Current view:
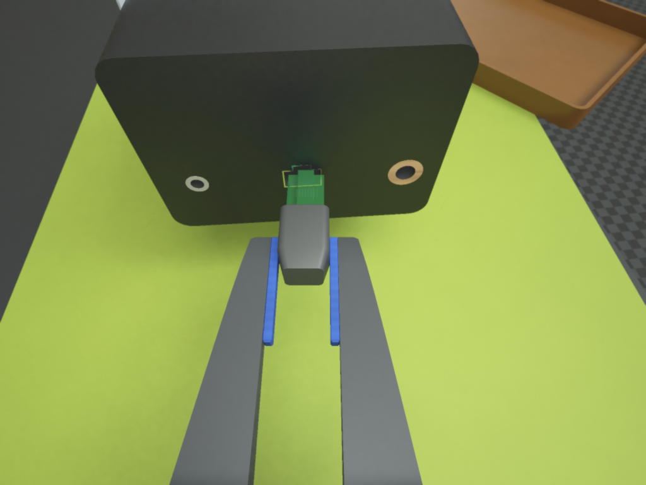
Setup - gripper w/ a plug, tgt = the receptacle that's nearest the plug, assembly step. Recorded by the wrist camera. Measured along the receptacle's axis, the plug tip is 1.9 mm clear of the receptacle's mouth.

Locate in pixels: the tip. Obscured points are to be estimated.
(306, 181)
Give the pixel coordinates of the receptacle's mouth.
(302, 178)
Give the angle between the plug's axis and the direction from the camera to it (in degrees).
48
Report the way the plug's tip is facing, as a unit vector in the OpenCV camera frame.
[0.00, -0.84, 0.54]
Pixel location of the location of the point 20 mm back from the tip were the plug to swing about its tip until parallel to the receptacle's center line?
(309, 230)
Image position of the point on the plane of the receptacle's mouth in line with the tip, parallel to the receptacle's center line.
(306, 176)
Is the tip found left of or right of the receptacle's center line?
right
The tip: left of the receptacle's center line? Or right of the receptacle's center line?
right
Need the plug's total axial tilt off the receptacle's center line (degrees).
4
